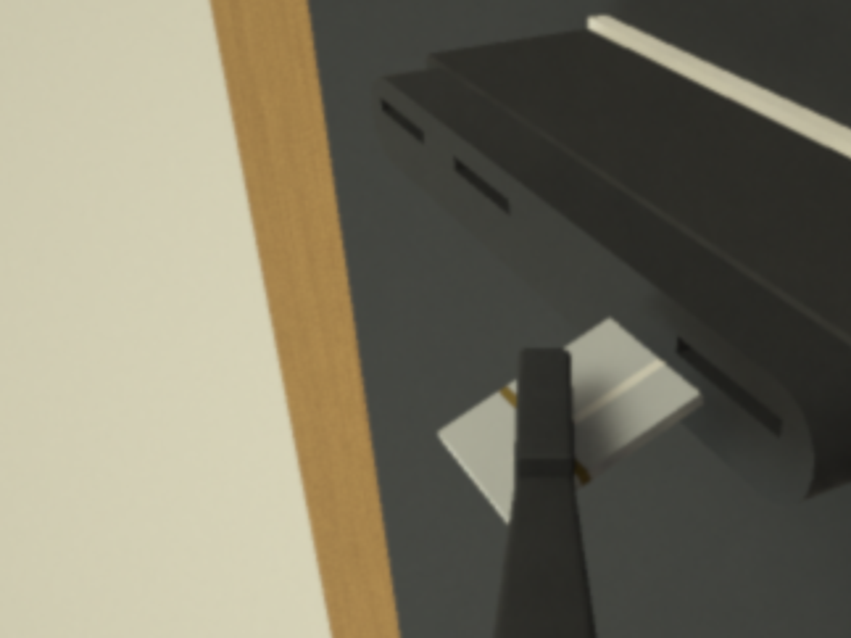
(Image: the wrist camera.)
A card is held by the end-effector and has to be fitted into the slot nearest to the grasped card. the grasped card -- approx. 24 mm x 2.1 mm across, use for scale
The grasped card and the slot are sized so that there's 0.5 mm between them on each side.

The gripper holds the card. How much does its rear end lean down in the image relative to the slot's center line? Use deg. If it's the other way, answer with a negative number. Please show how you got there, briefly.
Leading end at x=655, y=358
30 mm back along its center line: x=485, y=472
If it were straight, that would be at x=469, y=413
The difference has a component of 61.3 px down in the image
At about 7.18 px/mm, that's 61.3 / 7.18 = 8.5 mm
Its rear end leans asin(8.5 / 30) = 16° that way, so its leading end points up in the image
So: 16
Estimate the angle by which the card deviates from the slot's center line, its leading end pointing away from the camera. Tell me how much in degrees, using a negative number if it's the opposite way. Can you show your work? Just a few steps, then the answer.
If it were straight, the card would be seen about 61° from end-on
It's seen about 74° from end-on
Its rear end leans 74 - 61 = 13° farther from the camera, so its leading end points closer to the camera
So: -13
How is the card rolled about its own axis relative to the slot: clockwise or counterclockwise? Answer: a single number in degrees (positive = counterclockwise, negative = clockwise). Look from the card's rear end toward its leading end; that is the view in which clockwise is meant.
0
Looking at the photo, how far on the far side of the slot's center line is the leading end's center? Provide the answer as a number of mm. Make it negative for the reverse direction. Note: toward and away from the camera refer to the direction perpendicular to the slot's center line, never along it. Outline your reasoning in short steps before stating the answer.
Leading end at x=655, y=358, slot at x=725, y=384
Gap along the axis ≈ 5.0 mm
Pushed straight in, it lands at x=683, y=349
Its miss has a component of 30.1 px farther from the camera
Scale that way ≈ 3.64 px/mm
Offset = 30.1 / 3.64 = 8.3 mm
So: 8.3
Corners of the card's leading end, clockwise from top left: x=610, y=317, x=701, y=392, x=704, y=403, x=614, y=327
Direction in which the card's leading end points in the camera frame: [0.82, -0.55, 0.15]
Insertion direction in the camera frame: [0.88, -0.28, 0.38]
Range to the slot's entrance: 15.6 cm
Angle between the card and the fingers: 64°
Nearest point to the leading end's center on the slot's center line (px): x=696, y=394
